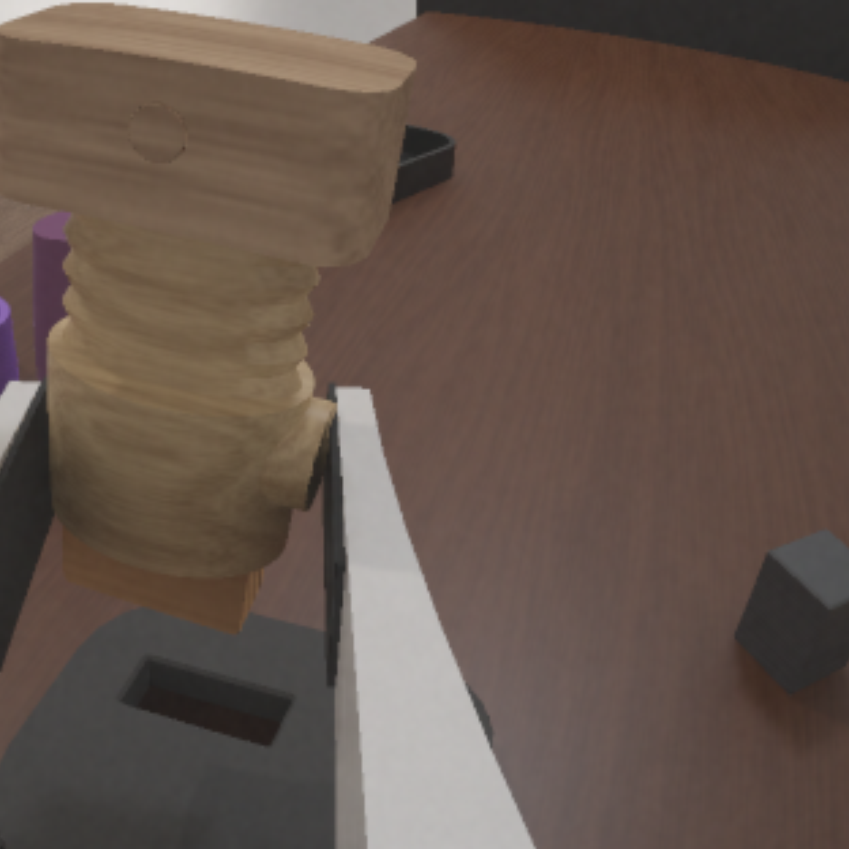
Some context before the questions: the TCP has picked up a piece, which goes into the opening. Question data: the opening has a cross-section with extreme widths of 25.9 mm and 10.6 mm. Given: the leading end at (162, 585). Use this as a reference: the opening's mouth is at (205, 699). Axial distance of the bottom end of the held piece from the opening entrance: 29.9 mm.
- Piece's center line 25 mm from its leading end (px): (172, 437)
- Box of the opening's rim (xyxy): [118, 656, 292, 745]
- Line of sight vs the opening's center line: 41°
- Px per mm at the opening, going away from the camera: 4.6
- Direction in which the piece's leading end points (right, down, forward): [-0.12, 0.79, 0.60]
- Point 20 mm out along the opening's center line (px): (199, 609)
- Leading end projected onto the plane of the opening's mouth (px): (176, 726)
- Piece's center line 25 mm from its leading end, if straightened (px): (149, 430)
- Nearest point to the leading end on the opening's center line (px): (196, 557)

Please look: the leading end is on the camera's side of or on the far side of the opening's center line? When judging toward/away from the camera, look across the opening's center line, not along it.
Camera's side

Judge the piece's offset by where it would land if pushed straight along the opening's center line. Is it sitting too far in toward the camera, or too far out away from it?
Too far in toward the camera

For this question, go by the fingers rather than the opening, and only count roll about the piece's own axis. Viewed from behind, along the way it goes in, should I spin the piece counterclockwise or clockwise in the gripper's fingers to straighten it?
counterclockwise

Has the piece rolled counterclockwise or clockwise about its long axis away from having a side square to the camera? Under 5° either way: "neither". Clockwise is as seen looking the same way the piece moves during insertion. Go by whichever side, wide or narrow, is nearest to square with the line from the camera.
Clockwise

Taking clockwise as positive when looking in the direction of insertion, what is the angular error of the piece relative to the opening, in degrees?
-3°

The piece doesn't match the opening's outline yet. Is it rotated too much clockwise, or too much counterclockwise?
It's rotated too much counterclockwise.

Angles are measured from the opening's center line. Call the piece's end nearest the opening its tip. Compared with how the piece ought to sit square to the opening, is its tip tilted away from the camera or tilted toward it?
Away from the camera

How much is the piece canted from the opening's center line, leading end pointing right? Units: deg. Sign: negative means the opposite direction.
-6

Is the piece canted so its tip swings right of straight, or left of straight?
Left
